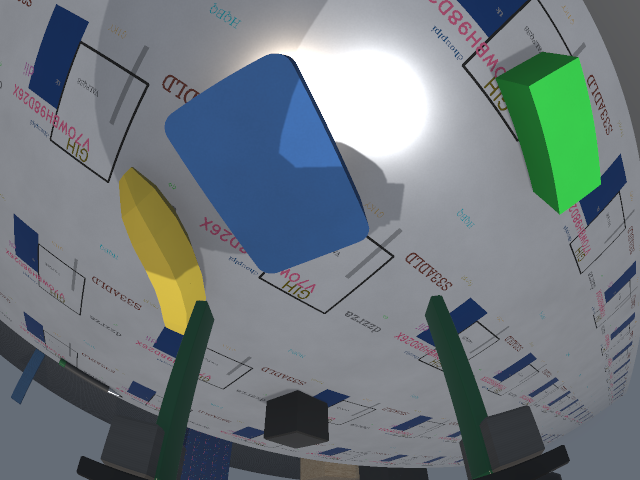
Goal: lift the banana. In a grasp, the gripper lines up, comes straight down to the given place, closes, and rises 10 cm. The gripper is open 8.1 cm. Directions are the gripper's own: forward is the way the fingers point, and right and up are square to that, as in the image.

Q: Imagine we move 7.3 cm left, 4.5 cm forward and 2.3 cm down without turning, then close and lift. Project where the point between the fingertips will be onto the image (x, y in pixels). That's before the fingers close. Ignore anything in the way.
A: (188, 274)

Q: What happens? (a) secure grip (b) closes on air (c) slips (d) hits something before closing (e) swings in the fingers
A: a
